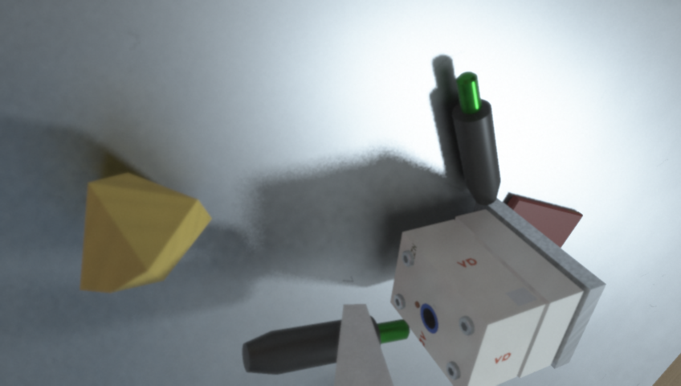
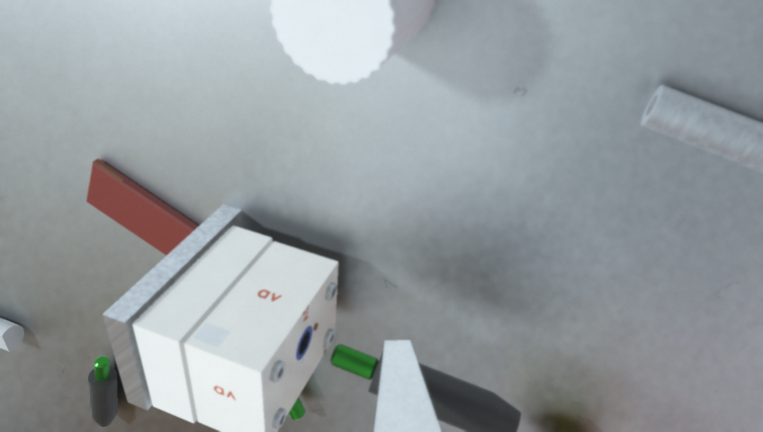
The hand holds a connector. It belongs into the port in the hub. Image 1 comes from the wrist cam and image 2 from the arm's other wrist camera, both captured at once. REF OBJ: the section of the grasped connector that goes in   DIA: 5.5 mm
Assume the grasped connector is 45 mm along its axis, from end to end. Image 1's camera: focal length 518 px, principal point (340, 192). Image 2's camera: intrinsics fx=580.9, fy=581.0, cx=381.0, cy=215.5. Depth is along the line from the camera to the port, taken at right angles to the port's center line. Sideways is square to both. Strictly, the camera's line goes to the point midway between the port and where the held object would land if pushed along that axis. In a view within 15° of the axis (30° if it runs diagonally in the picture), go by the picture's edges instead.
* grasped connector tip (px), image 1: (406, 328)
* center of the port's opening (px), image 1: (429, 318)
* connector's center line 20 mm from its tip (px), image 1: (340, 340)
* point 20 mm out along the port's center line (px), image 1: (367, 339)
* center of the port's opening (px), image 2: (304, 342)
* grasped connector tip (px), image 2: (333, 353)
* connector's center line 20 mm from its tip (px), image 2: (412, 384)
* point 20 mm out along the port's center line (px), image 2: (381, 370)
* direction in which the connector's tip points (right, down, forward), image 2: [-0.93, -0.34, 0.12]
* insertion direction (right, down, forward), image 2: [-0.93, -0.27, 0.24]
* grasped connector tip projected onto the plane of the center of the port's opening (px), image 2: (303, 342)
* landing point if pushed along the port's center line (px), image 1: (429, 320)

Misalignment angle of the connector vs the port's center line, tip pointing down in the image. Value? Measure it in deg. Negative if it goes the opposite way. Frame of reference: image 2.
-2

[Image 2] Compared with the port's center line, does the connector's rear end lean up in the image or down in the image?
down

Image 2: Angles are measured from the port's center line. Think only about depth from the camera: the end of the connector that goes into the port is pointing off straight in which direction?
Toward the camera

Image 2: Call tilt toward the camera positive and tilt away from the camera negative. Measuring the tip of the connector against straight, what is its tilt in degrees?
+8°

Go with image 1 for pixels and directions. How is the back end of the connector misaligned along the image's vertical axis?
Tilted up

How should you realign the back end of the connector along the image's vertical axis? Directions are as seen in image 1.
Tilt it down
